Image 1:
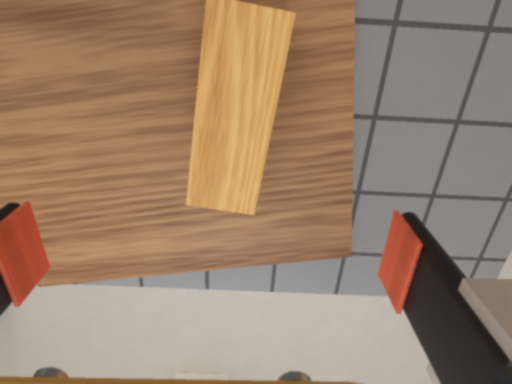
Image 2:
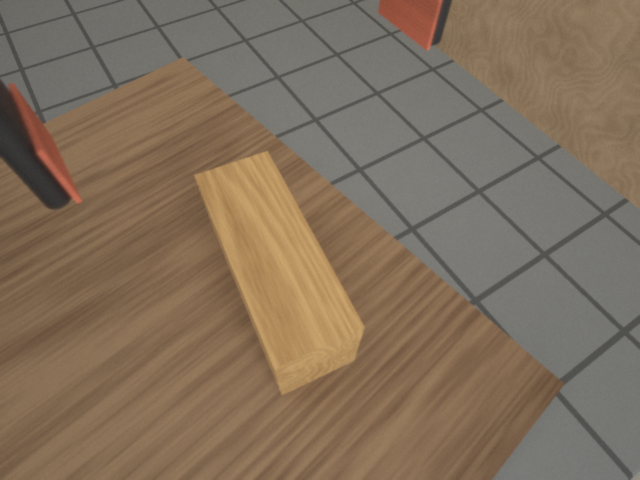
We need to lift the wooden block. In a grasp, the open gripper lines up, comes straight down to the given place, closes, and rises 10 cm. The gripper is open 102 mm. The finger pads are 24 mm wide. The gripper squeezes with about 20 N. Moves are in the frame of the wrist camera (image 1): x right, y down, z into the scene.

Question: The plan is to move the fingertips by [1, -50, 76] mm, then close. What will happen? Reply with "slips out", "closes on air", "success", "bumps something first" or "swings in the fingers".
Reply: closes on air

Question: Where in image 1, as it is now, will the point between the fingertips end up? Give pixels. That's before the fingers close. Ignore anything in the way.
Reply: [234, 123]

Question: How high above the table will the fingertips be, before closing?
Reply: 55 mm

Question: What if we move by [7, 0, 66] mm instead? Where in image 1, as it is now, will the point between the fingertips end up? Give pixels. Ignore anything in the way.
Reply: [244, 221]

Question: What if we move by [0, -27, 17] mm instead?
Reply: [220, 156]
